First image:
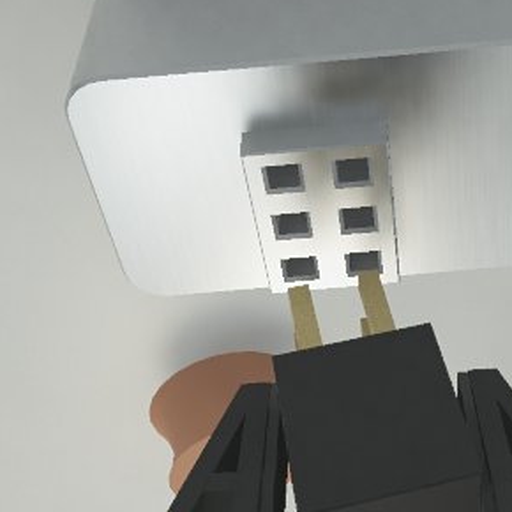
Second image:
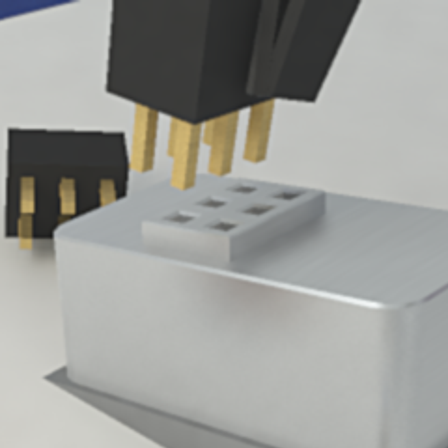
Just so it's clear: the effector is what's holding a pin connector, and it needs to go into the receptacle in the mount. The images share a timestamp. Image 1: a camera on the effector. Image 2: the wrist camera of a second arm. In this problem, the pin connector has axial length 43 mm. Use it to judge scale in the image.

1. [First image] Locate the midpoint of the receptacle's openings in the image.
(325,223)

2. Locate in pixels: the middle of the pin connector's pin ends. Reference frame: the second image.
(198,163)

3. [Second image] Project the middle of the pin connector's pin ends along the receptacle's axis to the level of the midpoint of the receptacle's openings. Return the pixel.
(200,222)

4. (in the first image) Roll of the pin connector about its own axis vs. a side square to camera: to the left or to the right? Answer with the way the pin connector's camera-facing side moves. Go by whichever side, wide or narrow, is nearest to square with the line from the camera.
Right

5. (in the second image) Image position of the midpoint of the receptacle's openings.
(234,205)

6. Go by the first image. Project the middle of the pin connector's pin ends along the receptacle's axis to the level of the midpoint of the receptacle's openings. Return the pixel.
(335,271)

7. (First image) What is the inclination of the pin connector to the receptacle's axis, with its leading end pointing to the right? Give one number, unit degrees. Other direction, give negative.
-10

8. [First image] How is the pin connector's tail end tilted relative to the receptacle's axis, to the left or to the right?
Right

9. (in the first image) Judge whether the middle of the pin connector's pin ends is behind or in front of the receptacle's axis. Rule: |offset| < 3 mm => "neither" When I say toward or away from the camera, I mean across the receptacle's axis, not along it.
Behind

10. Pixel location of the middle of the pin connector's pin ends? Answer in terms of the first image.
(337,329)

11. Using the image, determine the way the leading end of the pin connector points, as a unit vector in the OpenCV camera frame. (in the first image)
[-0.23, -0.60, 0.77]

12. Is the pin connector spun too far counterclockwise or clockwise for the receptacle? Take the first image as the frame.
Clockwise

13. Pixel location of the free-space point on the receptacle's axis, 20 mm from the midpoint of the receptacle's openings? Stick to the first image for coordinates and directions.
(326,314)

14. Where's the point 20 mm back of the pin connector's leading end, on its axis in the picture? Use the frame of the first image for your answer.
(361,426)

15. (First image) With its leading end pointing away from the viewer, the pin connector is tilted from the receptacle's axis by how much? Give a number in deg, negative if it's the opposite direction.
2

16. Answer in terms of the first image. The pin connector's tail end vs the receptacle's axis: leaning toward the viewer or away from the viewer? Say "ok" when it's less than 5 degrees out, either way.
ok

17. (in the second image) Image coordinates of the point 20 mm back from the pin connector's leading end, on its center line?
(209,73)

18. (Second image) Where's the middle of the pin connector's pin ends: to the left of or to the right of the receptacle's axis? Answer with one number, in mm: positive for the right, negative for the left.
-7.8

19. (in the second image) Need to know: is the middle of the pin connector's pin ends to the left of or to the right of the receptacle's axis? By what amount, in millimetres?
7.8 mm left

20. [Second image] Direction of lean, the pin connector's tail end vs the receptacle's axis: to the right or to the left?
Right

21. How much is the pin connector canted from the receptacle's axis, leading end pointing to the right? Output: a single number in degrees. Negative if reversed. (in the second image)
-9

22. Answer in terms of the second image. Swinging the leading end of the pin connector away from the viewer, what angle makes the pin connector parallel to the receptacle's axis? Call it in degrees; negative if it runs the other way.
-6

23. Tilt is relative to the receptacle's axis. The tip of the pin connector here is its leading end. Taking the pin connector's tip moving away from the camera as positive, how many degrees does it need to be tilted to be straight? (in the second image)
-6°
